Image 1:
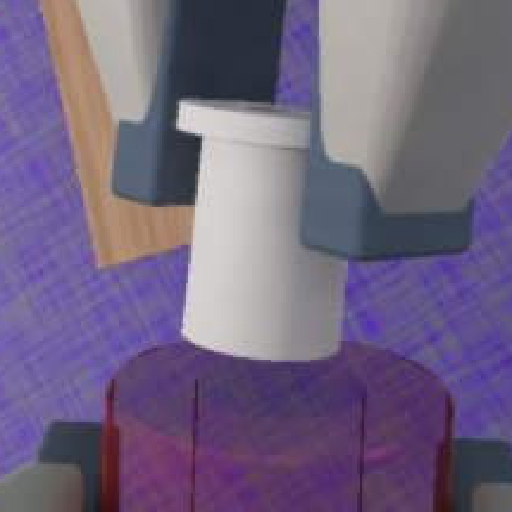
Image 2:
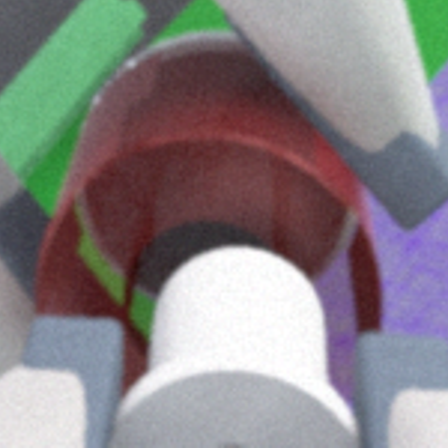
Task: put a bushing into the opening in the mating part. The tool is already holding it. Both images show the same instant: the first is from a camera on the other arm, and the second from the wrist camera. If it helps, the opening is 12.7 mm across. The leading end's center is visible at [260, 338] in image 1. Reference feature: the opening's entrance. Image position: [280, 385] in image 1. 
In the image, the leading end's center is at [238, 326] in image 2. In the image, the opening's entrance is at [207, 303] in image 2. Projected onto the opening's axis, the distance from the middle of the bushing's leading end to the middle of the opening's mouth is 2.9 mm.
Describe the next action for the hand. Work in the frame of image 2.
Swing the bushing's tail end 6 degrees towards the camera, pivoting on its leading end. Move the bushing 2 mm left. Then push it straight in.
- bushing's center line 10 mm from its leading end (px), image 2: [236, 414]
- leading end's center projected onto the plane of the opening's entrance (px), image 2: [239, 306]
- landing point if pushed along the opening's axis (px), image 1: [259, 376]
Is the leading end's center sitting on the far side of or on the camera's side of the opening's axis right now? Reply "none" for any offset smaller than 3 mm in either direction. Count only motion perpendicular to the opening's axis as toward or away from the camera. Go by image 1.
none
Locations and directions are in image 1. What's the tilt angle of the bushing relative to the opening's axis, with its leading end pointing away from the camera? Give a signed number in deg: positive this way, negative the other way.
-4
